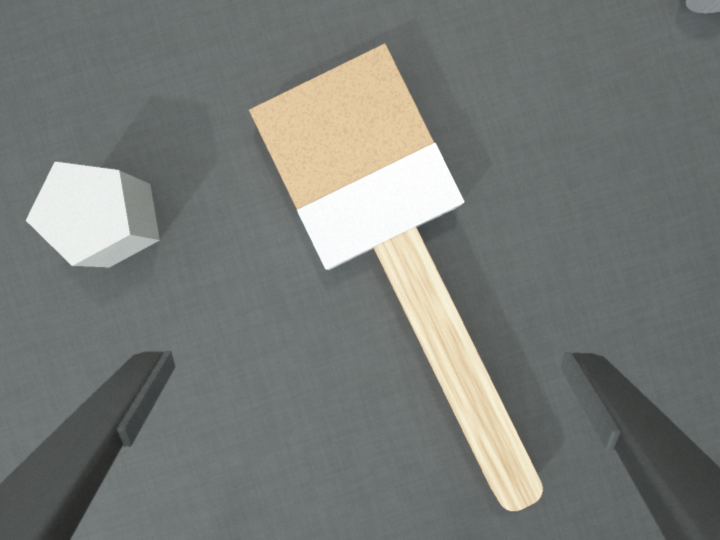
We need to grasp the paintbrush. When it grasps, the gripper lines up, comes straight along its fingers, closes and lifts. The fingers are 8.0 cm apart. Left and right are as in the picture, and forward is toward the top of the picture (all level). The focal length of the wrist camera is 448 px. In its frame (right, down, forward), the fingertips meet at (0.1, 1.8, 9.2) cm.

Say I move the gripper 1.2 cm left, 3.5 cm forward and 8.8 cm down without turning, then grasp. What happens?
It's held firmly, and lifts cleanly.

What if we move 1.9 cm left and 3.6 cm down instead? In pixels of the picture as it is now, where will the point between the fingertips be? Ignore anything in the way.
(301, 336)

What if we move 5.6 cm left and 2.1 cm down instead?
(145, 343)

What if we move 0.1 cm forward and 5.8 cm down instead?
(366, 324)
